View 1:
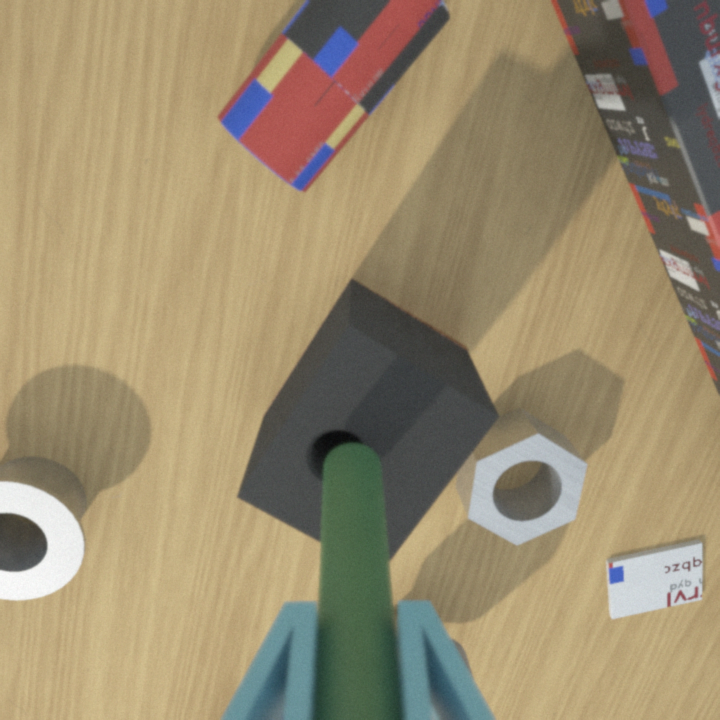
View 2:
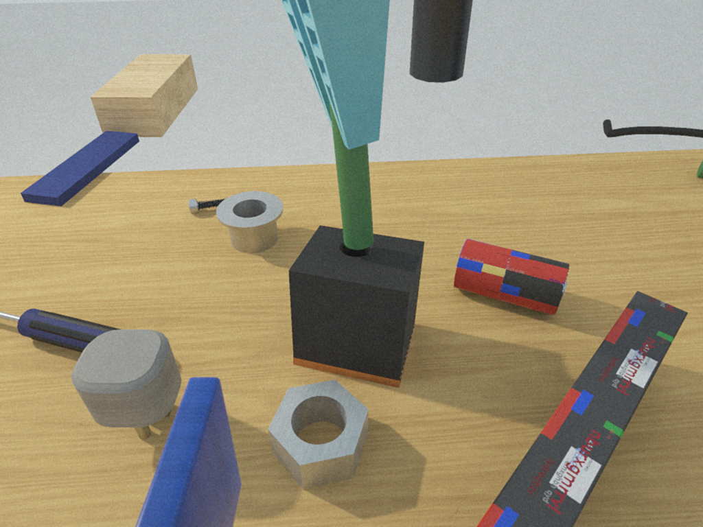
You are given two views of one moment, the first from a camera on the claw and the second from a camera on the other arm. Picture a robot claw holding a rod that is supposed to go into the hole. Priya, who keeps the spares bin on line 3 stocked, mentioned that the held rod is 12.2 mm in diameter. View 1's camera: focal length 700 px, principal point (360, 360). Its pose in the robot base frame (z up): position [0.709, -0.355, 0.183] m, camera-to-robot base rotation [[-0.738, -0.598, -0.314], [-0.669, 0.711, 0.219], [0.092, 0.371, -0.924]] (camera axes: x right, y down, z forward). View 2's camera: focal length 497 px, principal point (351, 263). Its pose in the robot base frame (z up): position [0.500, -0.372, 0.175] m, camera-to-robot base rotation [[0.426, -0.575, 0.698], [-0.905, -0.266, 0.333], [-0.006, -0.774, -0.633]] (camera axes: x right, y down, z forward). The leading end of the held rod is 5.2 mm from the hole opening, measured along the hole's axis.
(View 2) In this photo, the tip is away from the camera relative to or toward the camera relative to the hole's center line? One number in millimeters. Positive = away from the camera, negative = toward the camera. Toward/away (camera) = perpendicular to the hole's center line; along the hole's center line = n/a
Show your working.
View 2: tip at (358, 241), hole at (356, 247)
View 1: tip at (352, 467), hole at (338, 457)
Let g be the gap along the axis, d the offset away from view 2's camera, and s the offset to the right in view 2
s ≈ 1.1 mm
In view 2 it looks 2.8 mm out along the axis: 0.85 g + 0.52 d = 2.8
In view 1 it looks 3.2 mm across the axis (right is positive): -0.97 d + 0.25 s = 3.2
Solving: g = 5.1 mm, d = -3.0 mm
=> -3.0
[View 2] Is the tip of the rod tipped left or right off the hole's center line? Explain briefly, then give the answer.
Tip at (358, 241)
30 mm back along its center line: (353, 174)
If it were straight, that would be at (361, 172)
The difference has a component of 7.9 px left
At about 2.66 px/mm, that's 7.9 / 2.66 = 3.0 mm
Its tail end leans asin(3.0 / 30) = 6° that way, so its tip points right
=> right
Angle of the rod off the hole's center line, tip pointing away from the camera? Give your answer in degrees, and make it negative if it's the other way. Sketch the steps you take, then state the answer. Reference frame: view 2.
If it were straight, the rod would be seen about 59° from end-on
It's seen about 56° from end-on
Its tail end leans 59 - 56 = 3° toward the camera, so its tip points away from the camera
=> +3
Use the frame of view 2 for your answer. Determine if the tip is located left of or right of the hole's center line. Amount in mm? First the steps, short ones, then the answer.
Tip at (358, 241), hole at (356, 247)
Gap along the axis ≈ 5.2 mm
Pushed straight in, it lands at (358, 251)
Its miss has a component of 2.5 px right
Scale that way ≈ 2.39 px/mm
Offset = 2.5 / 2.39 = 1.0 mm
=> right, 1.0 mm
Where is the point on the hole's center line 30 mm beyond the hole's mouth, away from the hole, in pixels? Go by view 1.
(333, 531)
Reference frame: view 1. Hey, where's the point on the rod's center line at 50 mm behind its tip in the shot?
(356, 656)
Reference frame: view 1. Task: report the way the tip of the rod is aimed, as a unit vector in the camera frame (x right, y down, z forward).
[-0.02, -0.42, 0.91]
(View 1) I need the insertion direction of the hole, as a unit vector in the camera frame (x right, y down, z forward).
[0.00, -0.32, 0.95]
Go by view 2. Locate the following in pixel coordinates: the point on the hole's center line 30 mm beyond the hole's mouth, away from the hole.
(358, 182)
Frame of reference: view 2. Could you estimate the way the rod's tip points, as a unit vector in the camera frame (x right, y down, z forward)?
[0.08, 0.80, 0.59]
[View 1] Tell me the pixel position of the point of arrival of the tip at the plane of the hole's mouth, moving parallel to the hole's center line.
(352, 456)
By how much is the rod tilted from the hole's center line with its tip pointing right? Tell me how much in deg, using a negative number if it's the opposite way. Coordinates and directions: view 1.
-2
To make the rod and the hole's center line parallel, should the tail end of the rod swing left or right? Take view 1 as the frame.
left
